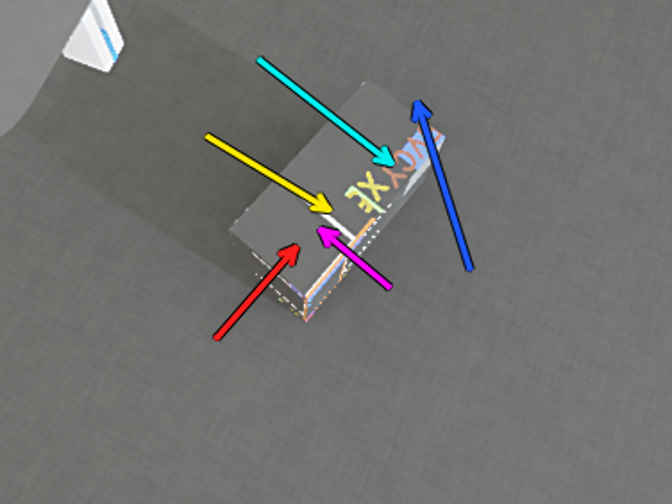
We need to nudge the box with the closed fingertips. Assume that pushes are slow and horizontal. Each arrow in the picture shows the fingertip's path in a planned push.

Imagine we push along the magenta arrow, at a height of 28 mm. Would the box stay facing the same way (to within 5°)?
No
